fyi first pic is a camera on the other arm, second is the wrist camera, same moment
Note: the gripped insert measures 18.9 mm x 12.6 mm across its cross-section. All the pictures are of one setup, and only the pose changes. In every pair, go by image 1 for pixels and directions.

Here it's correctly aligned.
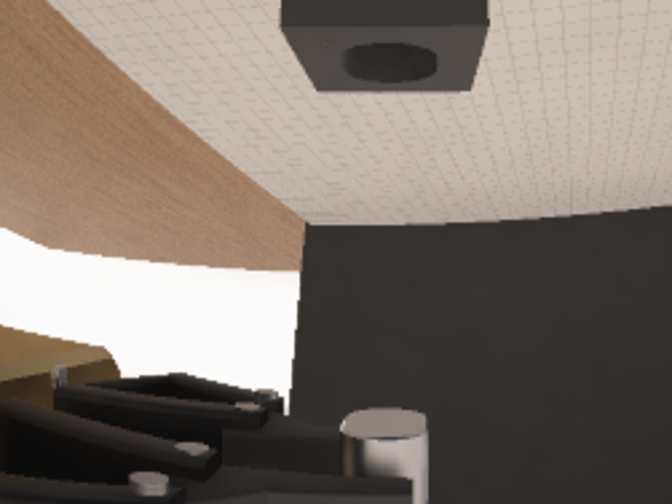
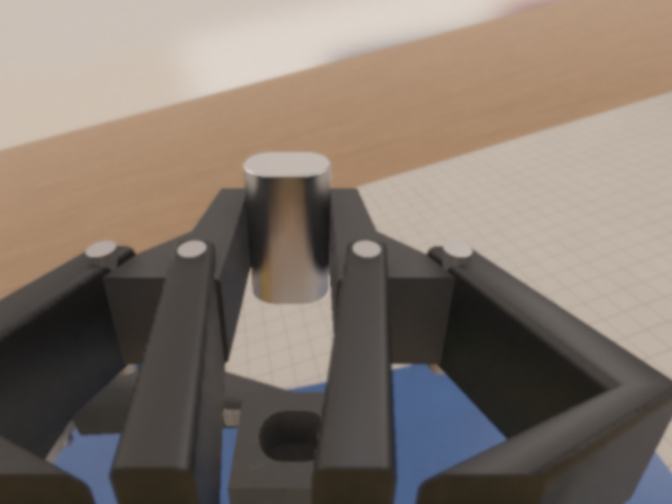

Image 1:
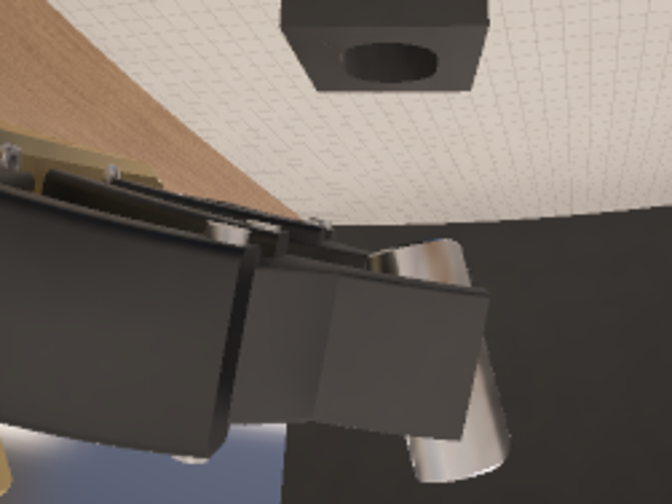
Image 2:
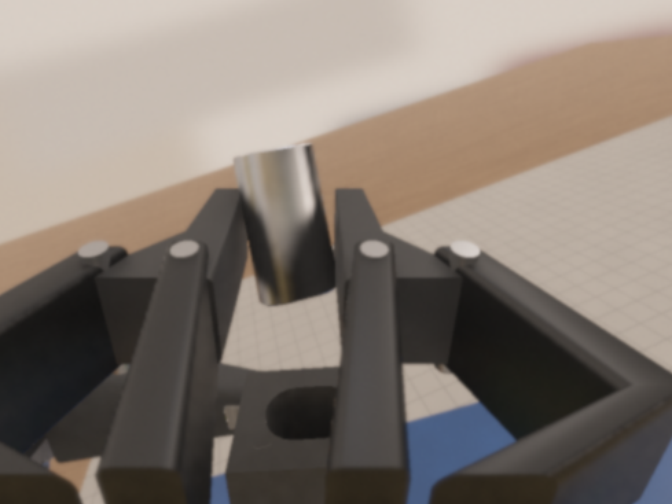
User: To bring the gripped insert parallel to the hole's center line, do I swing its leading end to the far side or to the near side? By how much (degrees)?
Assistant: 7° to the near side
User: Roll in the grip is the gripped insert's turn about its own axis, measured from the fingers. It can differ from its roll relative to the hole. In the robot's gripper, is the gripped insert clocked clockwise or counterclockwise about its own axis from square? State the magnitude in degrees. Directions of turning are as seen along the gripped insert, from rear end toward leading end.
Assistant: 14° counterclockwise

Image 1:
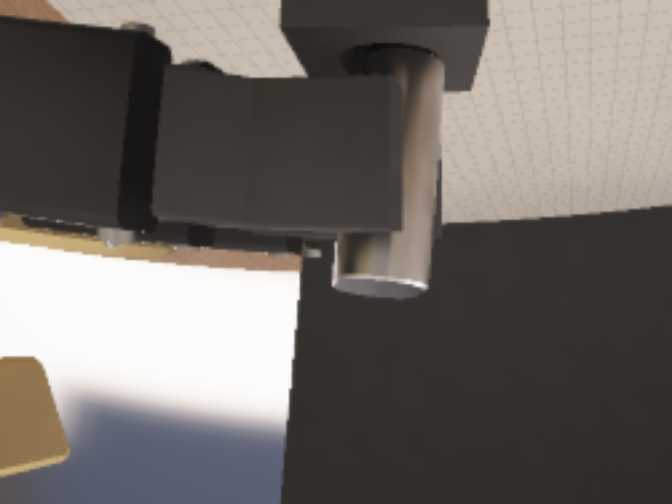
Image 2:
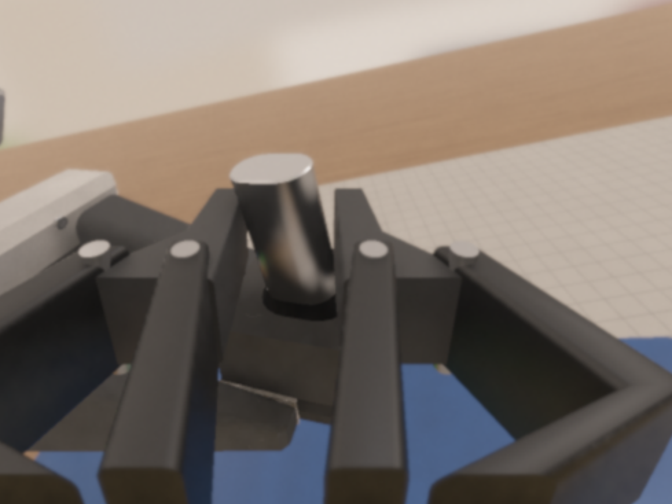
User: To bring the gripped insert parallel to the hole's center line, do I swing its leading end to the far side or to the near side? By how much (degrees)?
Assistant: 11° to the near side
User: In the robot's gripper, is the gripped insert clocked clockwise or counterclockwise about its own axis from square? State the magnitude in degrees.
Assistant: 22° clockwise

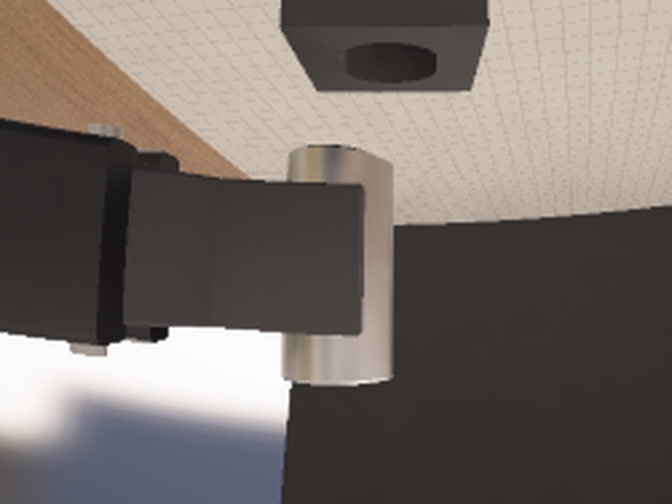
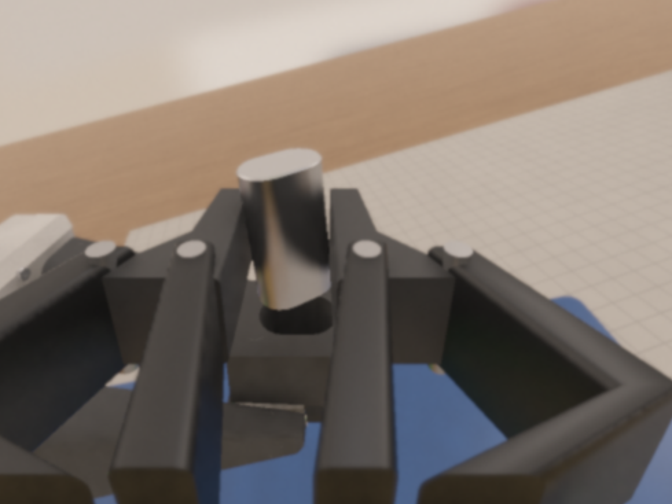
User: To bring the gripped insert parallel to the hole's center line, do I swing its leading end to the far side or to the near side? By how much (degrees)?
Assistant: 5° to the near side
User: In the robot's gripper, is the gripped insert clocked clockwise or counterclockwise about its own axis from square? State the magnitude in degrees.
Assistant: 28° counterclockwise

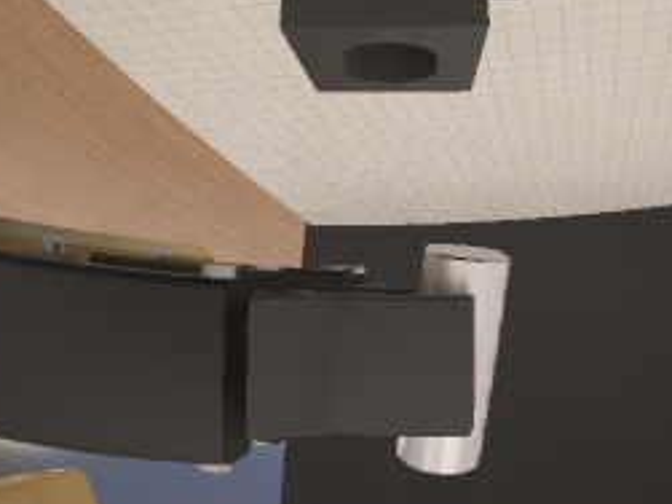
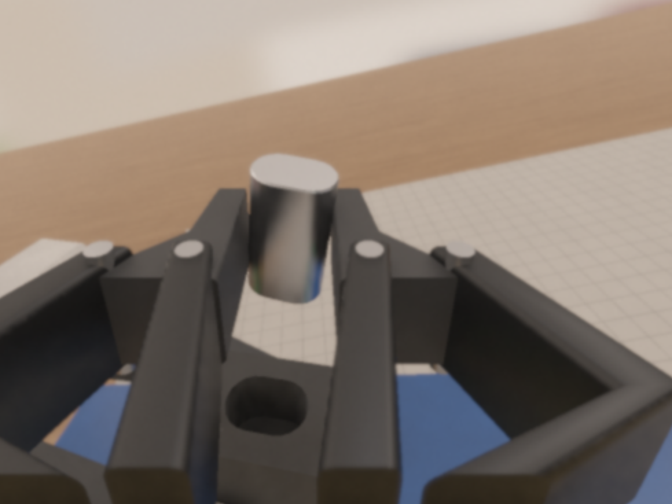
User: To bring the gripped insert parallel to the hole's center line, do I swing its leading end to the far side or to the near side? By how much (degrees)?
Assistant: 7° to the far side
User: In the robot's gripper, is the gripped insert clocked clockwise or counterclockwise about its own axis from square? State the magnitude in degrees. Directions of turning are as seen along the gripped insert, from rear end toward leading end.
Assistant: 11° clockwise

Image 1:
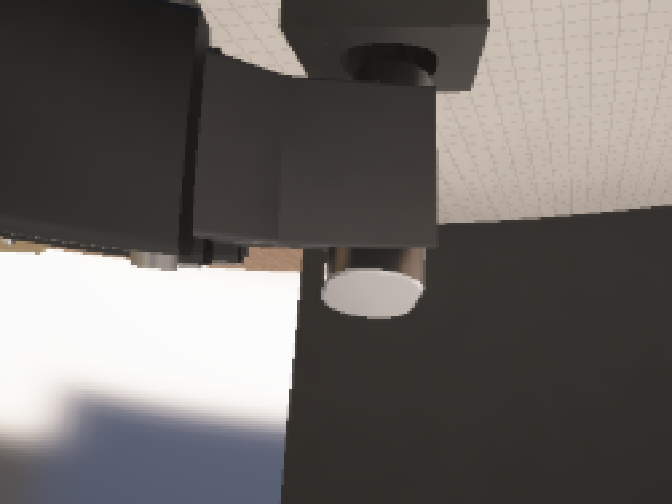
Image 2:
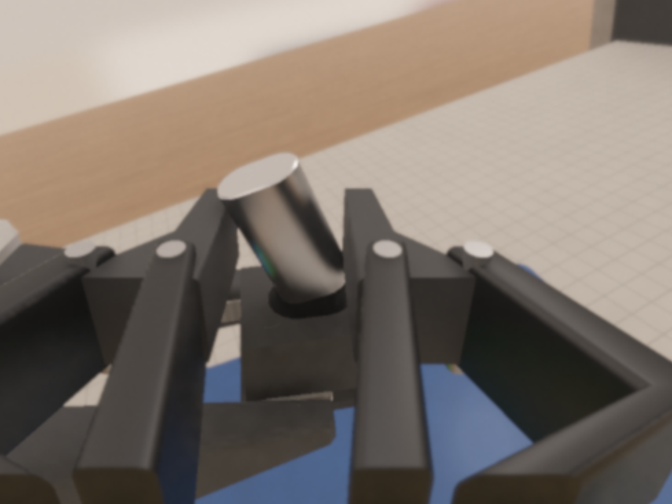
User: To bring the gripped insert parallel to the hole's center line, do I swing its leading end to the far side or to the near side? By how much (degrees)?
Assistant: 22° to the near side
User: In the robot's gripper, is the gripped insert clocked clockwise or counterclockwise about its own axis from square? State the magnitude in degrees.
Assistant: 1° counterclockwise
